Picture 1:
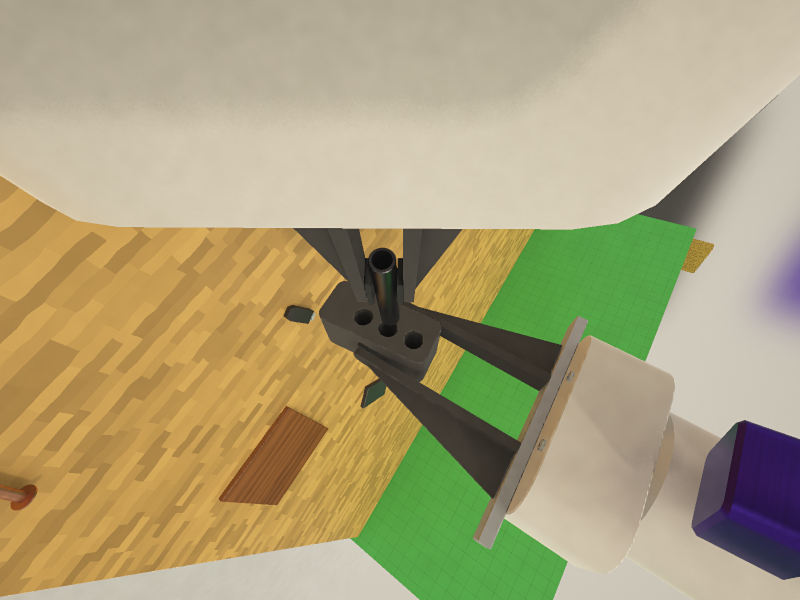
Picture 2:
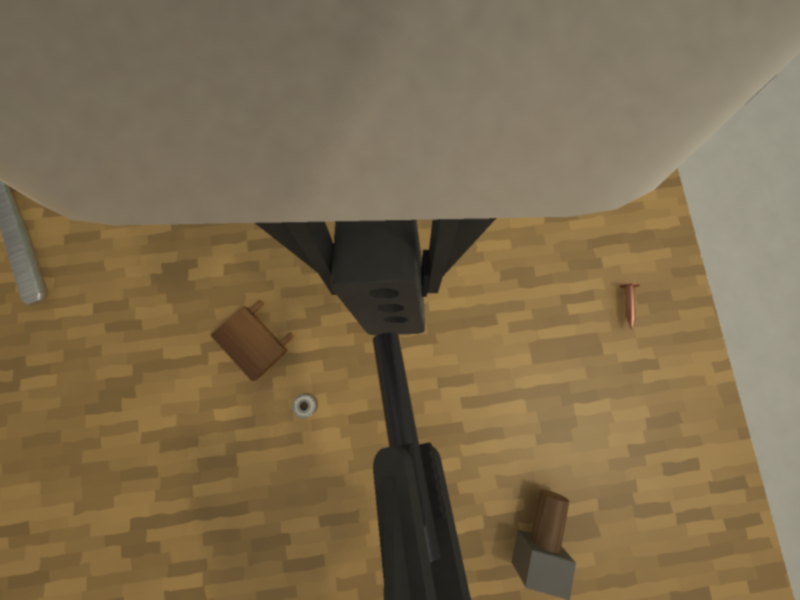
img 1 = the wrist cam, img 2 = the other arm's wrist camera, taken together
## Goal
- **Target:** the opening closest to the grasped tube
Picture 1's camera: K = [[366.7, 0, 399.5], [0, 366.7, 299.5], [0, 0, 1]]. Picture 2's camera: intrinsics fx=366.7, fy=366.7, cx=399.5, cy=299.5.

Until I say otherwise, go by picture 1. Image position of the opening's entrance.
(388, 327)

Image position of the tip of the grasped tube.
(390, 316)

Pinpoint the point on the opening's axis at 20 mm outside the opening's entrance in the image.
(386, 309)

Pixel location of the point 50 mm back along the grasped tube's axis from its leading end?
(384, 277)

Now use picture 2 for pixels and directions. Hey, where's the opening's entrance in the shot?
(390, 308)

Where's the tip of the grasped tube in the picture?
(385, 337)

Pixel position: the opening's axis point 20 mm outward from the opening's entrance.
(390, 364)

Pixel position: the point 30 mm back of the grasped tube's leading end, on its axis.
(401, 427)

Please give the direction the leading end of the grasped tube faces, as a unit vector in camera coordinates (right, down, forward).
[-0.18, -0.89, 0.43]

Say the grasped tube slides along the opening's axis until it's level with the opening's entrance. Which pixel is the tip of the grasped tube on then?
(385, 308)

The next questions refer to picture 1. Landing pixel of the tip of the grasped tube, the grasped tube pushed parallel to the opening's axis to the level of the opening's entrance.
(391, 326)

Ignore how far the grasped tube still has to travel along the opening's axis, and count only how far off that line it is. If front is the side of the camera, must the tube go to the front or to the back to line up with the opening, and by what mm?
To the front, 0.9 mm.

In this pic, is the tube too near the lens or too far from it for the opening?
Too far

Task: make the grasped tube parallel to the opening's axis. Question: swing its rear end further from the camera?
yes

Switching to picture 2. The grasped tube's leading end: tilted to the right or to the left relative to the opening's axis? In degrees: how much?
left, 9 deg
